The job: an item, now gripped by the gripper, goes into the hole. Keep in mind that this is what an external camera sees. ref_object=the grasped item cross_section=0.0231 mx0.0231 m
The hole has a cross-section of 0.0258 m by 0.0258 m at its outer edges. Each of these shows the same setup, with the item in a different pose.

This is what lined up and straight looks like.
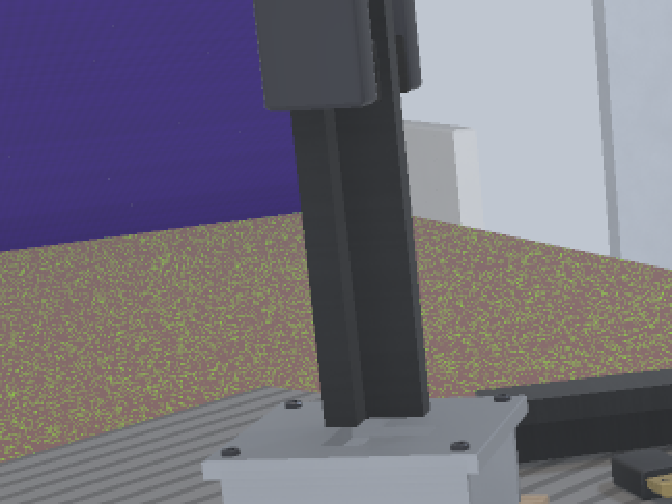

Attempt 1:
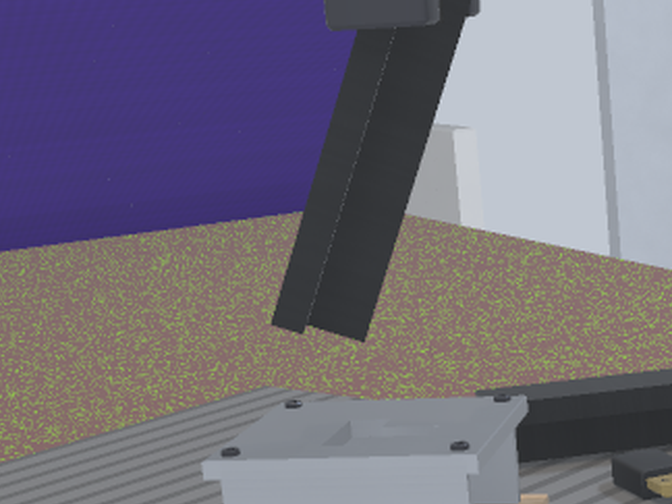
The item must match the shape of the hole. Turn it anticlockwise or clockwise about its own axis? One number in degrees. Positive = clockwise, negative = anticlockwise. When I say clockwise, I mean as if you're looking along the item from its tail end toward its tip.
+12.6
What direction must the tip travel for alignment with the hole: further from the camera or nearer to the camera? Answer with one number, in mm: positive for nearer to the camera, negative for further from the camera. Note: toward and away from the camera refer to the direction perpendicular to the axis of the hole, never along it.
+5.4
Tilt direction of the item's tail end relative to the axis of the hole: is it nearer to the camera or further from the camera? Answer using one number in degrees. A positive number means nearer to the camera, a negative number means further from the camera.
+8.2
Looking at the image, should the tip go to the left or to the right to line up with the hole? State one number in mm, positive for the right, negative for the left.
+13.0
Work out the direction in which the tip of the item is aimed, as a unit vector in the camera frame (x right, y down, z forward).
[-0.33, 0.90, 0.29]
